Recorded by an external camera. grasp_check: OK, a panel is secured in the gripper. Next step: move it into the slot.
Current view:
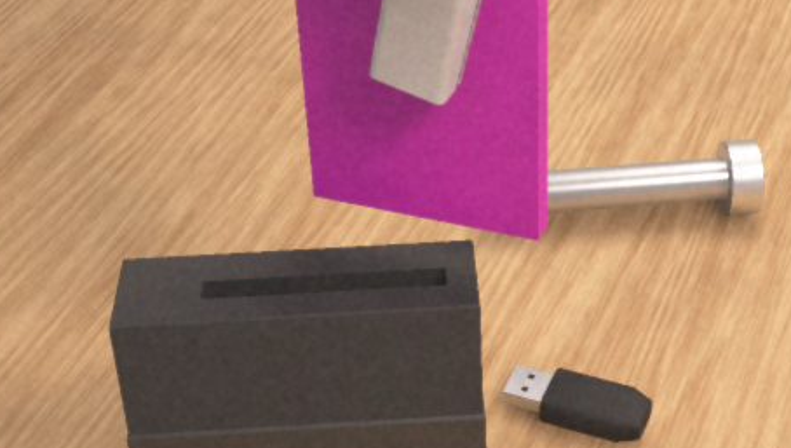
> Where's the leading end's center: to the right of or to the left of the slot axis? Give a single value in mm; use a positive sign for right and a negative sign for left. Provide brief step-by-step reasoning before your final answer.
Leading end at (428,211), slot at (324,283)
Gap along the axis ≈ 11.5 mm
Pushed straight in, it lands at (430,254)
Its miss has a component of 108.0 px right
Scale that way ≈ 4.55 px/mm
Offset = 108.0 / 4.55 = 23.7 mm
Final answer: 23.7

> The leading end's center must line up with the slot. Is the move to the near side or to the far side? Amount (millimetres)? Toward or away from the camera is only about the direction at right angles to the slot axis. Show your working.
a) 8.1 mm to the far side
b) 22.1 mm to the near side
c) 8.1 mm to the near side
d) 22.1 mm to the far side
Leading end at (428,211), slot at (324,283)
Gap along the axis ≈ 11.5 mm
Pushed straight in, it lands at (430,254)
Its miss has a component of 21.3 px to the far side
Scale that way ≈ 2.64 px/mm
Offset = 21.3 / 2.64 = 8.1 mm
Final answer: c

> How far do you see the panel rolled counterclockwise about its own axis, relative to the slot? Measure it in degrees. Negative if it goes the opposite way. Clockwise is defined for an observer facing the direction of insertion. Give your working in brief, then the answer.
Across its leading end, its midline runs from (319,190) to (542,233)
Matched to the slot, that would run from (307,218) to (548,204)
So it's rolled about 25° clockwise
Final answer: -25

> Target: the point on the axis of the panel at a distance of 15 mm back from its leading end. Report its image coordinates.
(425,152)

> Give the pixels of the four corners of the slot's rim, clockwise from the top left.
(202,281), (445,267), (447,285), (200,299)

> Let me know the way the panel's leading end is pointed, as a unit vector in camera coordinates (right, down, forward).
[0.02, 0.84, 0.55]

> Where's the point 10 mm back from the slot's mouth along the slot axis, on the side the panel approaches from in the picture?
(320,245)

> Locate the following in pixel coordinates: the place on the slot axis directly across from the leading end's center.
(320,239)

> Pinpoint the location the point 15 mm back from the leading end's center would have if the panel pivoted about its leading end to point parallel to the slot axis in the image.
(425,152)
